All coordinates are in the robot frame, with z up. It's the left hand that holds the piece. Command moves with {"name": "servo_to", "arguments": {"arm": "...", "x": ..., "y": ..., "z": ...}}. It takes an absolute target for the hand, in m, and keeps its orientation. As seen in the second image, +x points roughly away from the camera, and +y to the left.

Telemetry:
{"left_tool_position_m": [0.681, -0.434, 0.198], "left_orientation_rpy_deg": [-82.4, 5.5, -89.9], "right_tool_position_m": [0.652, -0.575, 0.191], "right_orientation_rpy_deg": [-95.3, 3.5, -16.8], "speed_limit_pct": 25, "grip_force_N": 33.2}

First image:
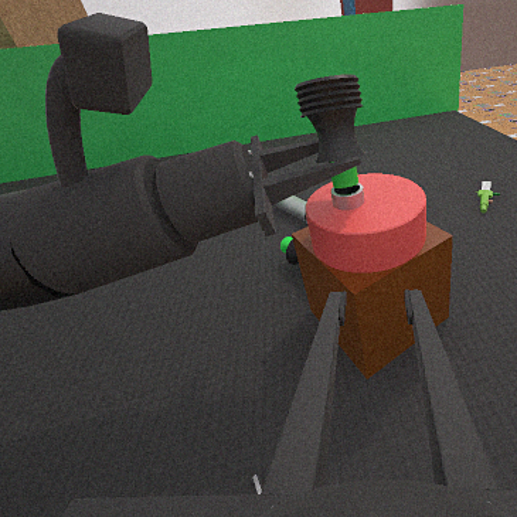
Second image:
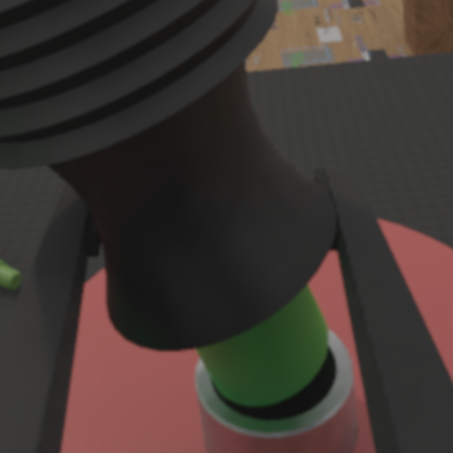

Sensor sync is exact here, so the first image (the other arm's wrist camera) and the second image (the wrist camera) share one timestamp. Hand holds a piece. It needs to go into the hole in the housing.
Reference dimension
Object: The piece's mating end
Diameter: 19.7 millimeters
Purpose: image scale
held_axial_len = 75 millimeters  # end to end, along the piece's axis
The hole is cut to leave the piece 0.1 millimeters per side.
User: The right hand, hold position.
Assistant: {"name": "servo_to", "arguments": {"arm": "right", "x": 0.652, "y": -0.575, "z": 0.191}}
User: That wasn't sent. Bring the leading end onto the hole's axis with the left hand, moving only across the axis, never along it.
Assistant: {"name": "servo_to", "arguments": {"arm": "left", "x": 0.681, "y": -0.434, "z": 0.198}}
